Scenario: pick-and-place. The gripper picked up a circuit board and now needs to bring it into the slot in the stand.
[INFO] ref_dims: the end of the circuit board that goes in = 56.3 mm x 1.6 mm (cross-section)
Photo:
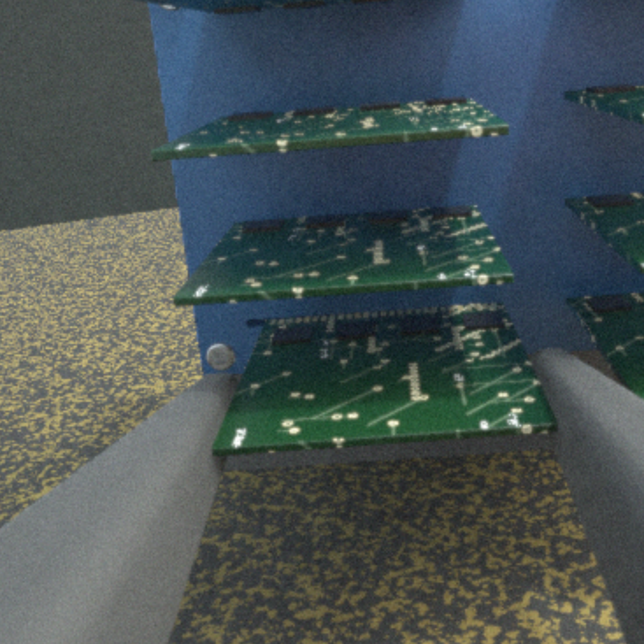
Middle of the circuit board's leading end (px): (384, 314)
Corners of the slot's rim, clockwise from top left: (248, 319), (478, 303), (478, 311), (249, 327)
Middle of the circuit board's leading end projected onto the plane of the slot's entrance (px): (384, 309)
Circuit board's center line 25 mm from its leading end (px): (384, 351)
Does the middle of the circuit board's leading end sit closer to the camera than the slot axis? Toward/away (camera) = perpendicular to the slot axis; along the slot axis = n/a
Yes
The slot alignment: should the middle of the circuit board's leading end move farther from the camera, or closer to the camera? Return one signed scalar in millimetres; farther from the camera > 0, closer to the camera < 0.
2
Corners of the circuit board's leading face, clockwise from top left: (269, 319), (499, 302), (500, 308), (269, 325)
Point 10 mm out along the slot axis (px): (362, 329)
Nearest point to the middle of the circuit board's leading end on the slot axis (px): (363, 320)
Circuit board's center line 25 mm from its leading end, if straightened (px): (384, 351)
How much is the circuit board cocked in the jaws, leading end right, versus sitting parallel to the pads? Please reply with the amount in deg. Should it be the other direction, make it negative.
0
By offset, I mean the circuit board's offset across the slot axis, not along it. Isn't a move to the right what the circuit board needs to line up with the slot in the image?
No
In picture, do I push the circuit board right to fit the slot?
No
